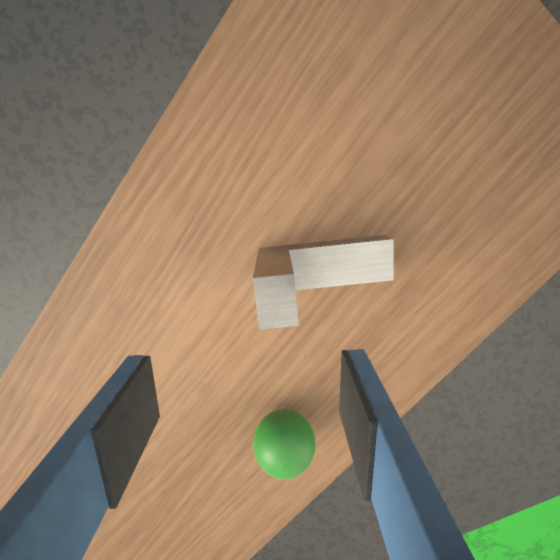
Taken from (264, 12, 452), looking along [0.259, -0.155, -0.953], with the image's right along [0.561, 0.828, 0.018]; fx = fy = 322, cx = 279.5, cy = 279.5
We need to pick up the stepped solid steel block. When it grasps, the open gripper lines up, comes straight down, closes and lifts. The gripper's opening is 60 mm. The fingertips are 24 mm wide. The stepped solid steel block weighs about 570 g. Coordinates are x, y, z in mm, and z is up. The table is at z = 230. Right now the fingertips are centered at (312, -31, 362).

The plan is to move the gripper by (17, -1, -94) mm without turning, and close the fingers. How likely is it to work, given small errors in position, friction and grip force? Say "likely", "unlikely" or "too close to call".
likely

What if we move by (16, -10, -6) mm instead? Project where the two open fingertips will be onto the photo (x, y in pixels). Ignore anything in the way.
(169, 420) and (335, 415)

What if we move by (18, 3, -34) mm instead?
(216, 364) and (352, 360)
